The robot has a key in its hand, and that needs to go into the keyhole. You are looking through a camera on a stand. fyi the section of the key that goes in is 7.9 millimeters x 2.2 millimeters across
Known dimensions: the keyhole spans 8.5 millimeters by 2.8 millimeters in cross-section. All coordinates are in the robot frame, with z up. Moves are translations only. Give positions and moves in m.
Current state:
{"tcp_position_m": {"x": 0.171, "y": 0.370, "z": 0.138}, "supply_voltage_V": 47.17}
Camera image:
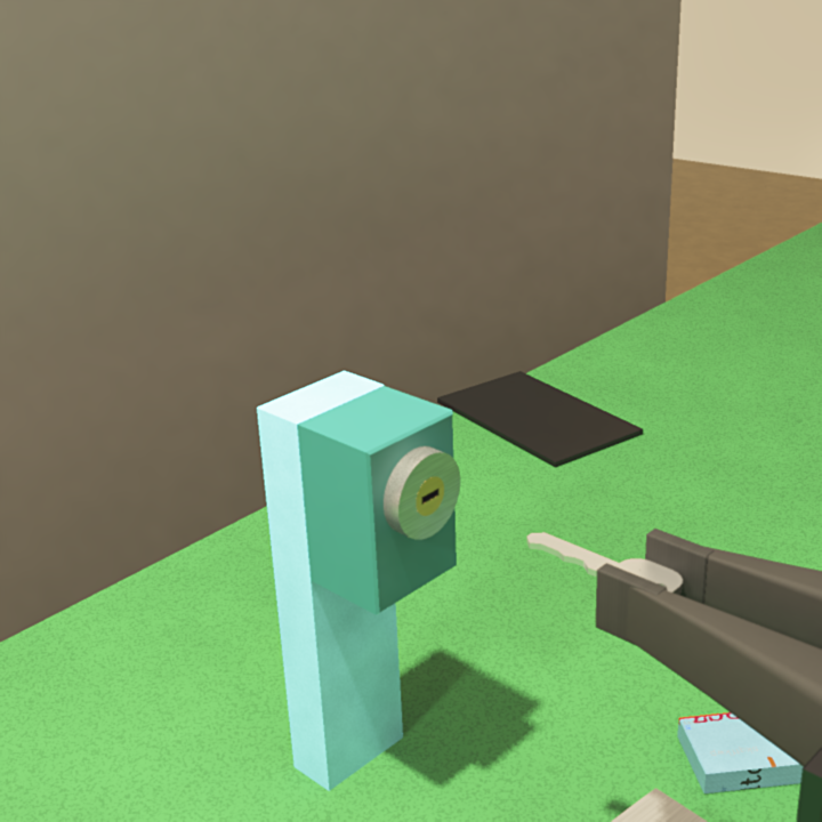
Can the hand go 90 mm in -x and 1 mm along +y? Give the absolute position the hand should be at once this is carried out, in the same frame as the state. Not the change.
{"x": 0.081, "y": 0.371, "z": 0.138}
